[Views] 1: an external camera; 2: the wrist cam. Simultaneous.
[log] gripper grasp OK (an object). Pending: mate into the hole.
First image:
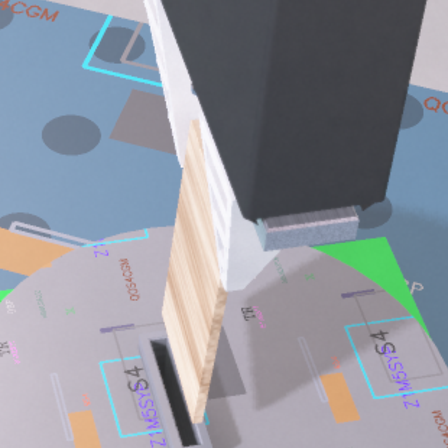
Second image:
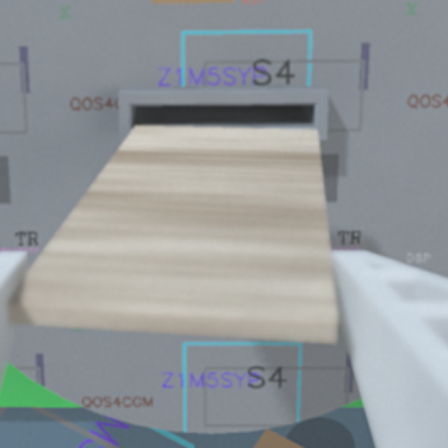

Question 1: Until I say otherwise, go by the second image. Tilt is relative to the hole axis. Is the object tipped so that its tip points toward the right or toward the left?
Its tip points toward the right.

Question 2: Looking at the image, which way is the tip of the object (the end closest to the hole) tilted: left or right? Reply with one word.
right

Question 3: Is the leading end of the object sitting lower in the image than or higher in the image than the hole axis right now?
lower

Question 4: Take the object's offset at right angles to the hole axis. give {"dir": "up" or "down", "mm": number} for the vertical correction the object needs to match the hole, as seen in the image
{"dir": "up", "mm": 1.1}

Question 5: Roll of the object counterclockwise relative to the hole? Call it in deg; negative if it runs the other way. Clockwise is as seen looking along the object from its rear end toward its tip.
0

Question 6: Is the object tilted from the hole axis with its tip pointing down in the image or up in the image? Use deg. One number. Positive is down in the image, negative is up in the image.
0
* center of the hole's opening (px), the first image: (175, 390)
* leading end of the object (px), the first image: (181, 367)
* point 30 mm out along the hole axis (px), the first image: (182, 314)
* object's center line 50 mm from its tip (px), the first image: (201, 253)
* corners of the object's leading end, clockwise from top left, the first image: (161, 313), (171, 312), (202, 422), (192, 424)
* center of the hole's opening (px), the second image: (223, 117)
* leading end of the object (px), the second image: (225, 134)
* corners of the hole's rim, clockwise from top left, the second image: (131, 106), (315, 104), (314, 127), (131, 129)
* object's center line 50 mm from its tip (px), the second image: (196, 225)
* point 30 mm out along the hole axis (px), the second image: (232, 159)
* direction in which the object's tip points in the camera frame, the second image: [0.15, -0.25, 0.96]
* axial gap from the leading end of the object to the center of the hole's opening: 9.2 mm
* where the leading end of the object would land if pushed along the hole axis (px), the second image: (222, 122)
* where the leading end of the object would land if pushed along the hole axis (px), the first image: (179, 389)
